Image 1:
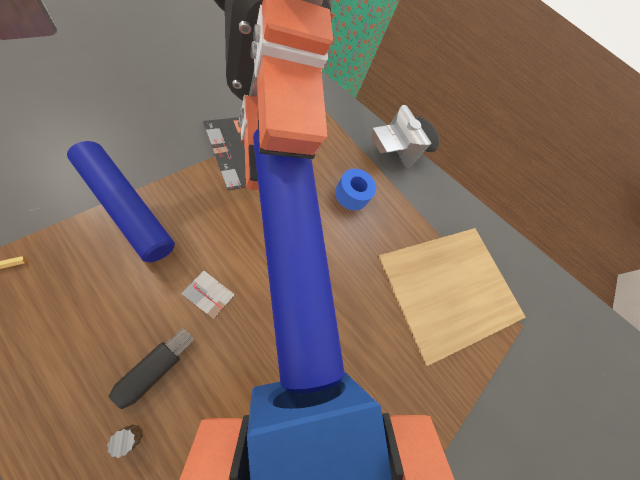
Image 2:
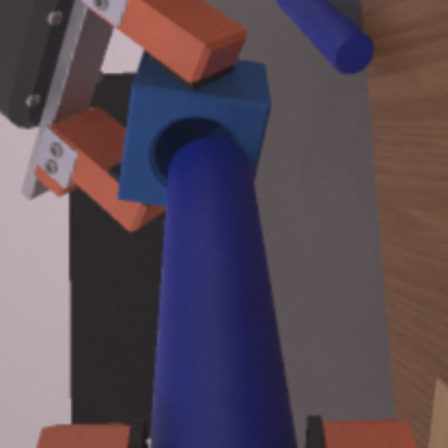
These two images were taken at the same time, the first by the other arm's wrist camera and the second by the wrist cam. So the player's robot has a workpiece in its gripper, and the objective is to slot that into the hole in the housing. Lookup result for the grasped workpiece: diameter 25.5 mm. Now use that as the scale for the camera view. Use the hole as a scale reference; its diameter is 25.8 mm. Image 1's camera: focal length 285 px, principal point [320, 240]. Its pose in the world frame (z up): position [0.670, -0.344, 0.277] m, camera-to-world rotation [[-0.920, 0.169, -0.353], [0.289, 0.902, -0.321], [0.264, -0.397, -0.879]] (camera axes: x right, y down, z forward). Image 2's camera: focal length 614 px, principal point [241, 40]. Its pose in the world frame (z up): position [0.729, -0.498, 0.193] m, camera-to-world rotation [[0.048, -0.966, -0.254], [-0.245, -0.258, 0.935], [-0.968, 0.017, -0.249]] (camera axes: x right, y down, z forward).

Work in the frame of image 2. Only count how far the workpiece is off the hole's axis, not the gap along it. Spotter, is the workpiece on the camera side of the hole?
No
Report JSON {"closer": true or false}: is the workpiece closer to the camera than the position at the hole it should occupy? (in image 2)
{"closer": false}
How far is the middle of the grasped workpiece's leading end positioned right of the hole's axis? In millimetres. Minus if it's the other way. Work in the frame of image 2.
4.6
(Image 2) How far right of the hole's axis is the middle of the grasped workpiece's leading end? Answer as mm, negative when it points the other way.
4.6
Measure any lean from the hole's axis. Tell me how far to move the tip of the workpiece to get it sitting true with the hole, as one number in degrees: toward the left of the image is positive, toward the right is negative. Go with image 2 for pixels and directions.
-3°
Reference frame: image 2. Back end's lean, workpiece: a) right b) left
a
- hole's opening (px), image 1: [307, 391]
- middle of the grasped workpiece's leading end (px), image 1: [313, 383]
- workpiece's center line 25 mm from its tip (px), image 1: [304, 318]
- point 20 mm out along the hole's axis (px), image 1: [300, 336]
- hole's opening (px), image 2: [196, 157]
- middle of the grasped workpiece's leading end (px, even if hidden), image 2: [210, 170]
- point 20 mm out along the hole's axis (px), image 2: [192, 196]
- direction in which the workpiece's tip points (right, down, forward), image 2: [-0.07, -0.35, 0.93]
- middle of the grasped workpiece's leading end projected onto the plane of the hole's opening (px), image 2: [210, 169]
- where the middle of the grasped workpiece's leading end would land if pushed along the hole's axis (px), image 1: [313, 385]
